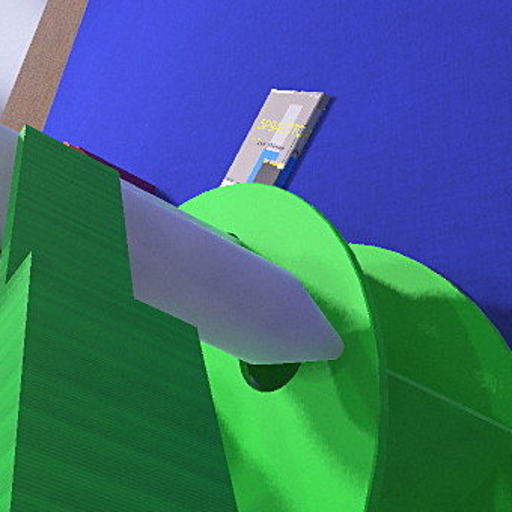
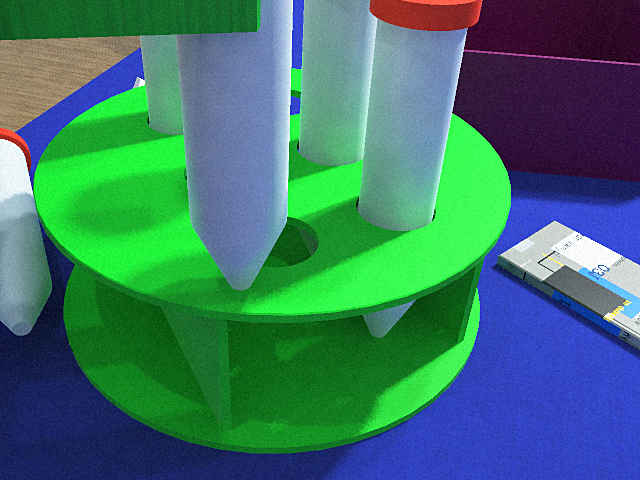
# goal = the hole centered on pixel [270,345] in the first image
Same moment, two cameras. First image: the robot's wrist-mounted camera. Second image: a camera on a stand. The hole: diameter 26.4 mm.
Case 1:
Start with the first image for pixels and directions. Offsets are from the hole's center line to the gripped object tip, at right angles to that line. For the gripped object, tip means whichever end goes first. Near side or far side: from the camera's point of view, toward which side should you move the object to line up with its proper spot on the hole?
Far side

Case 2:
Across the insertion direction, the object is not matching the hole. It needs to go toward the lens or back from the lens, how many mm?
Back from the lens, 21 mm.
